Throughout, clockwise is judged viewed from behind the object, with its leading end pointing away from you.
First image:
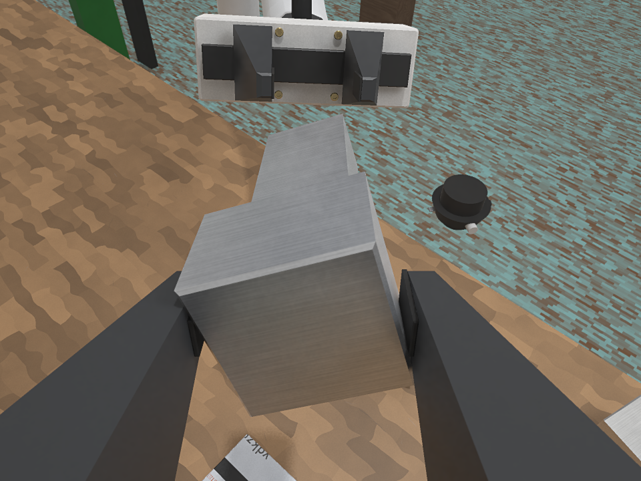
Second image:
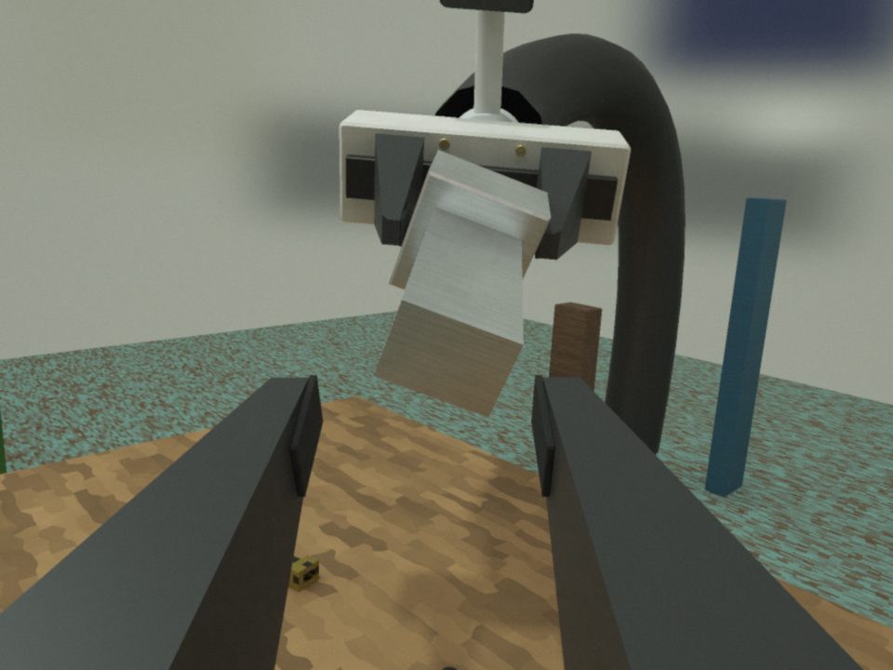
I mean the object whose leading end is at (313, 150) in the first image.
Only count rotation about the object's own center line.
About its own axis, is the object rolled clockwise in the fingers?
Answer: No
